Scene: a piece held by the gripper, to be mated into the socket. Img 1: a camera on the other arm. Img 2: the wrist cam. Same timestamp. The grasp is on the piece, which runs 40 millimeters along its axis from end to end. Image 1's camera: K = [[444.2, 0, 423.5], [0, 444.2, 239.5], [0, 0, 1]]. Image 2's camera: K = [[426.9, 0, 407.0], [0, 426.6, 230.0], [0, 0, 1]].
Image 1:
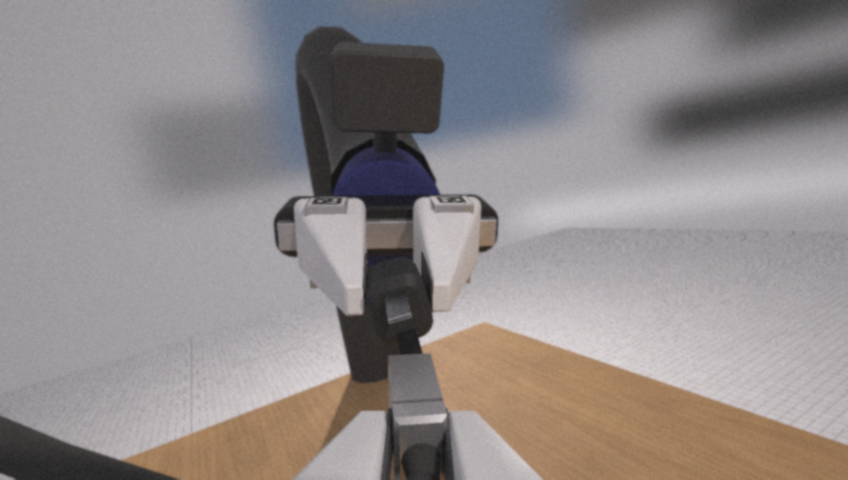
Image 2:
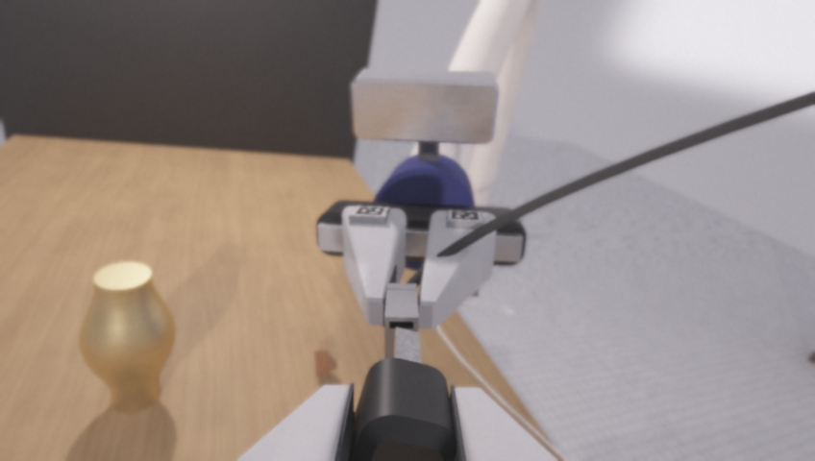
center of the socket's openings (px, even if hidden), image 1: (409, 387)
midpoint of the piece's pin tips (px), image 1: (406, 339)
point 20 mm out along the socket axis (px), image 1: (403, 347)
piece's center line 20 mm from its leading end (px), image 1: (400, 309)
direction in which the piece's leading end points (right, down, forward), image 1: [0.13, 0.25, -0.96]
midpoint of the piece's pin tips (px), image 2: (400, 351)
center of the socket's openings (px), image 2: (401, 343)
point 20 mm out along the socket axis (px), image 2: (400, 387)
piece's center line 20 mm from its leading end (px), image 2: (400, 403)
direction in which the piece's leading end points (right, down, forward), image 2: [-0.02, -0.31, 0.95]
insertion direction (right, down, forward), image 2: [-0.01, -0.32, 0.95]
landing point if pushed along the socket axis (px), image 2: (400, 325)
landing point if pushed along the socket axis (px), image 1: (410, 365)
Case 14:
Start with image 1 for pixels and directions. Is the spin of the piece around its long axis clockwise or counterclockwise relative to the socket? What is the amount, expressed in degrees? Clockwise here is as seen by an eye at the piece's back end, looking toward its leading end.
15 degrees clockwise
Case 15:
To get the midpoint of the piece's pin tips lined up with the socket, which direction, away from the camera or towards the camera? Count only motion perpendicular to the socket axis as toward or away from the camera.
away
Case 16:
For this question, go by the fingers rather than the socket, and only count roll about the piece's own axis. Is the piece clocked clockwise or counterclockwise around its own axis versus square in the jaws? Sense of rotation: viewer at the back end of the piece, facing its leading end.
clockwise
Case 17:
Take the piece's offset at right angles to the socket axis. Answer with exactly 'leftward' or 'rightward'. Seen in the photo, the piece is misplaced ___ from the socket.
rightward
